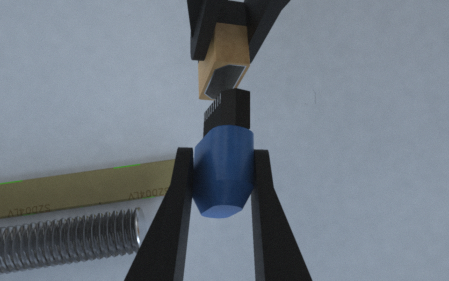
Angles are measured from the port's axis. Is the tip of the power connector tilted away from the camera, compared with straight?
Yes
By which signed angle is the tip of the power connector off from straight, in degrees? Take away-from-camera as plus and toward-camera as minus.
+3°
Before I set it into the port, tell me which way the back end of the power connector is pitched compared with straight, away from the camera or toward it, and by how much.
Toward the camera by 3°
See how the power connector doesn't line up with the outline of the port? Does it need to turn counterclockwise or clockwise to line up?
counterclockwise
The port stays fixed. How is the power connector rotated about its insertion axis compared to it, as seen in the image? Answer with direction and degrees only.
clockwise 8 degrees
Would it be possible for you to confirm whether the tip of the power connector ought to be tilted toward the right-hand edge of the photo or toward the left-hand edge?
It ought to be tilted toward the left-hand edge.
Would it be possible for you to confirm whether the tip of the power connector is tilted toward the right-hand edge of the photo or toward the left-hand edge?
It is tilted toward the right-hand edge.
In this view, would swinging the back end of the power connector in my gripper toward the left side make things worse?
Yes
